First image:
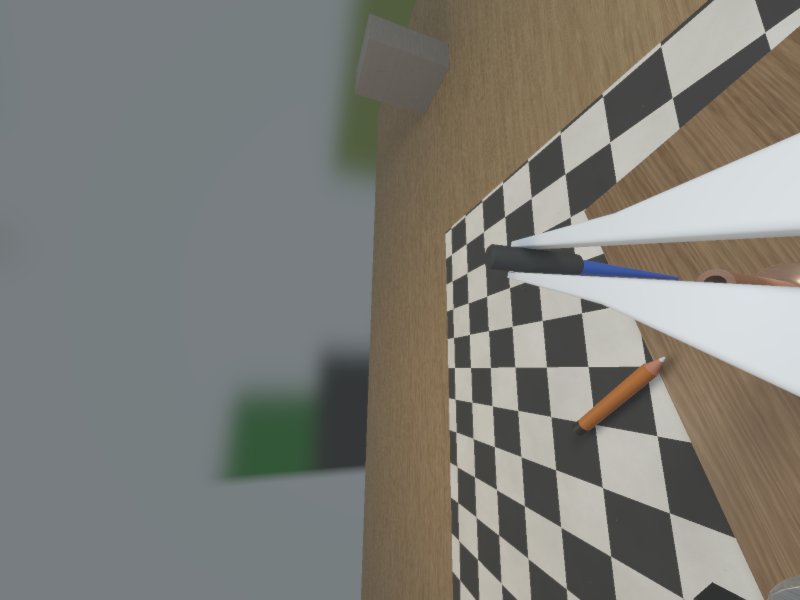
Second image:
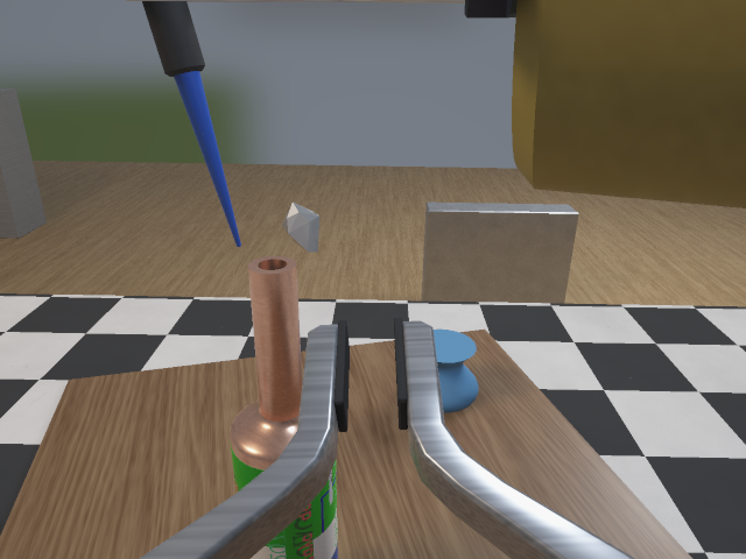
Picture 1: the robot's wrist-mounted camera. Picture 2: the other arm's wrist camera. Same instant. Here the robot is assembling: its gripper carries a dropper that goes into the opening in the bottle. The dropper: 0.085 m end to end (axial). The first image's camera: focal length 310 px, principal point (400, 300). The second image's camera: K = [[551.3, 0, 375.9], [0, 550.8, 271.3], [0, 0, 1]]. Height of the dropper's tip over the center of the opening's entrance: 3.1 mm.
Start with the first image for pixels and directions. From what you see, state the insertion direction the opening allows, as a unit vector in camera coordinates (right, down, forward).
[0.94, 0.09, 0.32]
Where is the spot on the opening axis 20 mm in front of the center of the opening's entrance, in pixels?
(681, 279)
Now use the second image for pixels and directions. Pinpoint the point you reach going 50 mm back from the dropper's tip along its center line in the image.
(181, 56)
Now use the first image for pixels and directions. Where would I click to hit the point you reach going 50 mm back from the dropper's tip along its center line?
(568, 265)
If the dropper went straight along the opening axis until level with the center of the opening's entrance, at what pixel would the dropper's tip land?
(682, 279)
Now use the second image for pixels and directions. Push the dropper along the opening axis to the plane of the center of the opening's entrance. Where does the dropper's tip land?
(240, 256)
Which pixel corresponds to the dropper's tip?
(239, 246)
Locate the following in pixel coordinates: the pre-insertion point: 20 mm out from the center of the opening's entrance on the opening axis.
(267, 192)
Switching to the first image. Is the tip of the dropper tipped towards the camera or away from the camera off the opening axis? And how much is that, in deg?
towards, 13.1°
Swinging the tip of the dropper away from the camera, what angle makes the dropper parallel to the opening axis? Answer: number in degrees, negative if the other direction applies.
13.1
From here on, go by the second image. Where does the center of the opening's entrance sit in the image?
(272, 264)
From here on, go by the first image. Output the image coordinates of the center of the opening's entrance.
(714, 285)
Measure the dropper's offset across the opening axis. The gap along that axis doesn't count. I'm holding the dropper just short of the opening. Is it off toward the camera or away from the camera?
It's off away from the camera.
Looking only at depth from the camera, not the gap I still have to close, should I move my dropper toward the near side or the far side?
Toward the near side.
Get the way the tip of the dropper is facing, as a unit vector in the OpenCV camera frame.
[0.99, 0.10, 0.09]
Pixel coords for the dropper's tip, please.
(677, 278)
